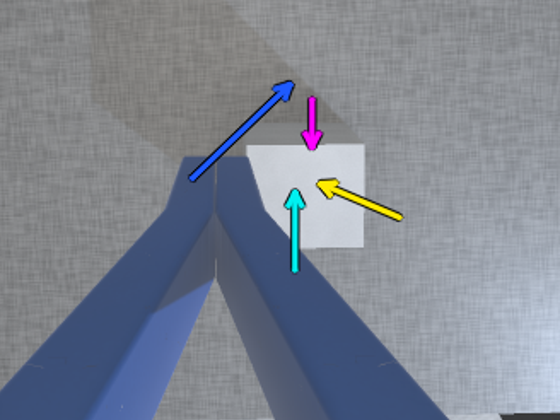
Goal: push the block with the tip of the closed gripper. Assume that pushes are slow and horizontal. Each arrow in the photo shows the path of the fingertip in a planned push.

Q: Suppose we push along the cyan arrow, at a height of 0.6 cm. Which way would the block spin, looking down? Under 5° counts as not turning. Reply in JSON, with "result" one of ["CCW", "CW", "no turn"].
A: {"result": "no turn"}
